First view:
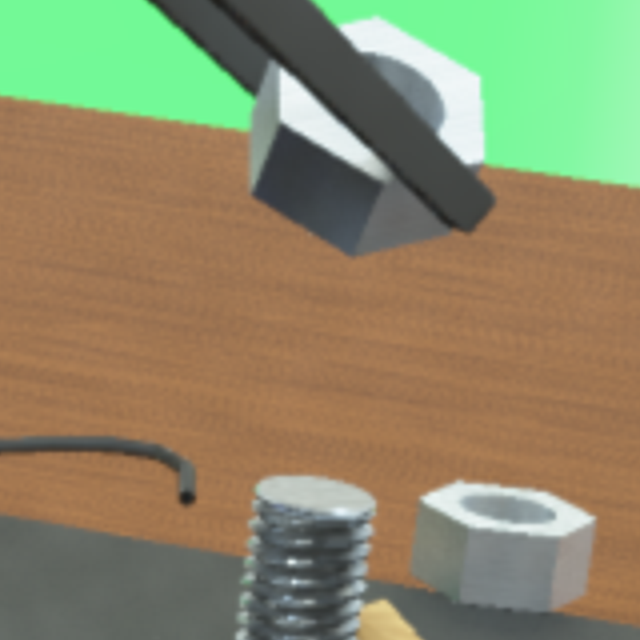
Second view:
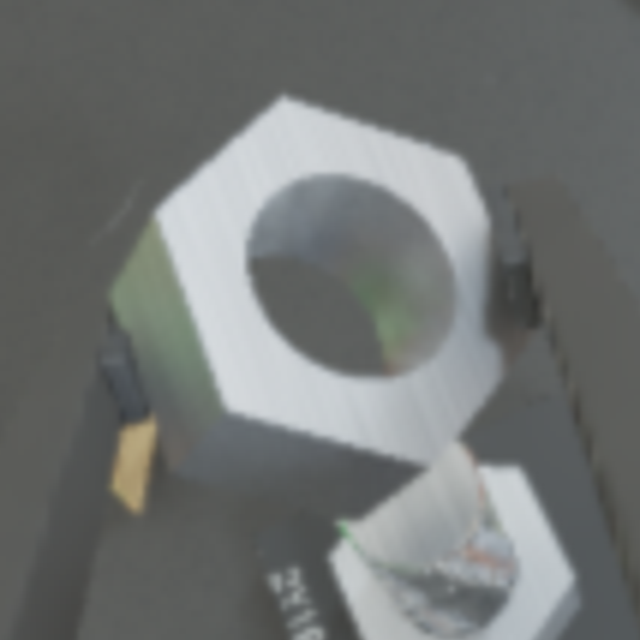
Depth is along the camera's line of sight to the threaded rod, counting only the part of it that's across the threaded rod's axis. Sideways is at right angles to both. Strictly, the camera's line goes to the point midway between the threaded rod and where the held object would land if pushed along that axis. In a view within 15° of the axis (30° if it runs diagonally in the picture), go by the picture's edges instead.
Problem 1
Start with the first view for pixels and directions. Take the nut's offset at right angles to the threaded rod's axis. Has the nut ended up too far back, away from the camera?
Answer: Yes
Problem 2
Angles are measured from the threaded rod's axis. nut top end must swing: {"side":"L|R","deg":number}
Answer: {"side":"L","deg":12}
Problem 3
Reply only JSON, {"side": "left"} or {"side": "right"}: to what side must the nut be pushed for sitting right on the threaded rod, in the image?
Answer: {"side": "right"}
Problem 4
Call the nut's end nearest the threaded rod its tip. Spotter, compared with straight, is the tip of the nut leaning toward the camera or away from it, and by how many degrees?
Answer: Away from the camera, 32°
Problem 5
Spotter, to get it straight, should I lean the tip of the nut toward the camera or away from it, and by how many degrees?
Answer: Toward the camera, 32°
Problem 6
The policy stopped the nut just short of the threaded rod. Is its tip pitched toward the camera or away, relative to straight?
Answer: Its tip is pitched away from the camera.
